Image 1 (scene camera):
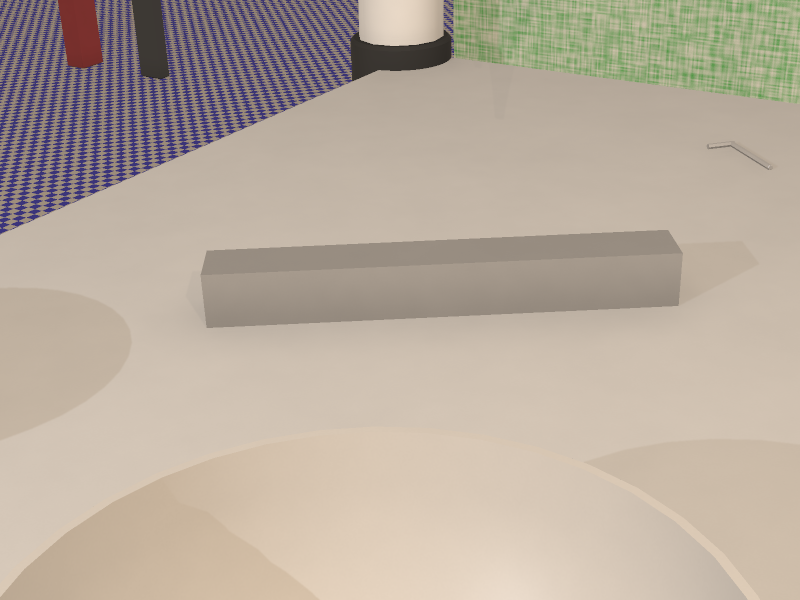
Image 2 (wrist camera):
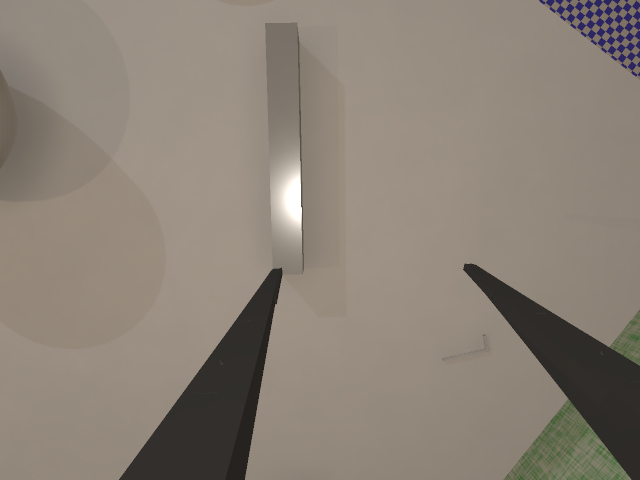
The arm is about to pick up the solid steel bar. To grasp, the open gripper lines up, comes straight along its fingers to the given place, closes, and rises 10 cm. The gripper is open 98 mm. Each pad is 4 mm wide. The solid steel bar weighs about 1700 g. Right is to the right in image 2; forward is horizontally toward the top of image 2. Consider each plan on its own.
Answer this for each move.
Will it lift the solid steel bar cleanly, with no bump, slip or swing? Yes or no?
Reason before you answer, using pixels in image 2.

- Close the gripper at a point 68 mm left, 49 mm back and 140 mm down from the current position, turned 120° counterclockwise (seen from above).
Open fingertips: (256, 249) and (305, 328)
Their height above the table: 23 mm
Way in: clear.
The fingers overlap it by 7 mm from their tips.
They only catch its edge, so the first finger pushes it aside.
Answer: No

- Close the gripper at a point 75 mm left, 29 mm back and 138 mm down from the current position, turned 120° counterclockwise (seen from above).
Open fingertips: (247, 230) and (298, 310)
Their height above the table: 26 mm
Way in: clear.
The fingers overlap it by 4 mm from their tips.
They meet a corner or a slope.
That's too steep for friction to hold.
Answer: No
